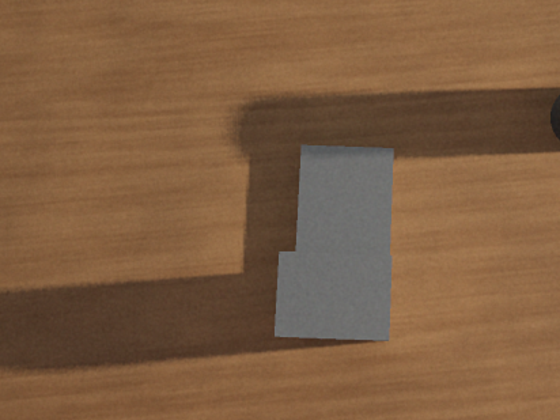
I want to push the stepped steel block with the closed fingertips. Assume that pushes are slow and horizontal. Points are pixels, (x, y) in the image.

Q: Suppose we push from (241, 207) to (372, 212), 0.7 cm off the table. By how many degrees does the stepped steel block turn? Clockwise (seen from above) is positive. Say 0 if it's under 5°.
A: 41
